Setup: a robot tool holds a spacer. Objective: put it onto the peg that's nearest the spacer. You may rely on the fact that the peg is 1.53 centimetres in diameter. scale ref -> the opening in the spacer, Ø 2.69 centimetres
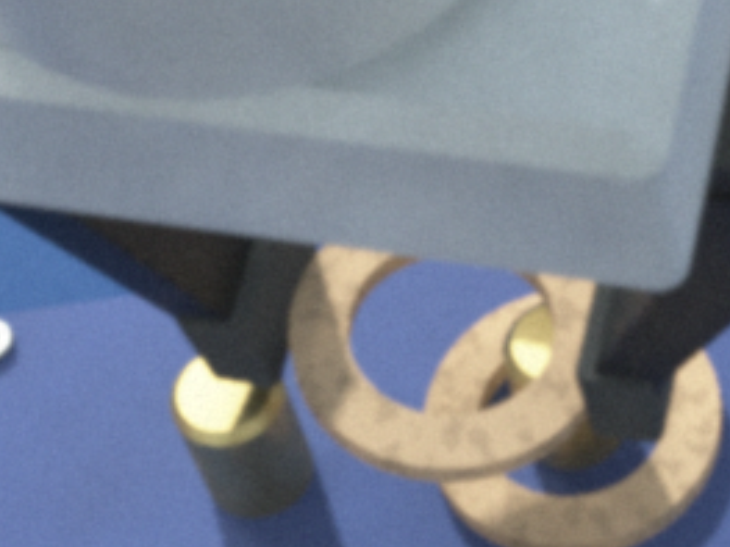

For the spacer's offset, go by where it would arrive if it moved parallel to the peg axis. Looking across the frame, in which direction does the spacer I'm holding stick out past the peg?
To the left.
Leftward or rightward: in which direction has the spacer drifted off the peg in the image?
Leftward
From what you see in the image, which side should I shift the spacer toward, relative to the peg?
The right
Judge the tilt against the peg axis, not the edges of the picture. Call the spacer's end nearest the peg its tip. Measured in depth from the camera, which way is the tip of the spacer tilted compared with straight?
Away from the camera
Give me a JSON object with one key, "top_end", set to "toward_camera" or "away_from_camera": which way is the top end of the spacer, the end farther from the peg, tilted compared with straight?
{"top_end": "toward_camera"}
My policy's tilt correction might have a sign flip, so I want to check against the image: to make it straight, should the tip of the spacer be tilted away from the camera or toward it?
The tip should be tilted toward the camera.
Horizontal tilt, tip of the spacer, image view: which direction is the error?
Left
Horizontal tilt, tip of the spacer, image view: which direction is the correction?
Right
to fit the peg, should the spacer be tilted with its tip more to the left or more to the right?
right
